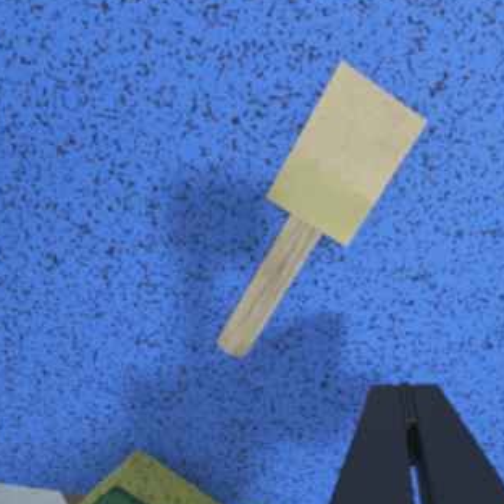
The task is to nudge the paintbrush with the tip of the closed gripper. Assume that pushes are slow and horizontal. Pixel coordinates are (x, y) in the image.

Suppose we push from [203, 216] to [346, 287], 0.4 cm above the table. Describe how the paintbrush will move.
It slides, and turns counterclockwise by about 40° (seen from above).
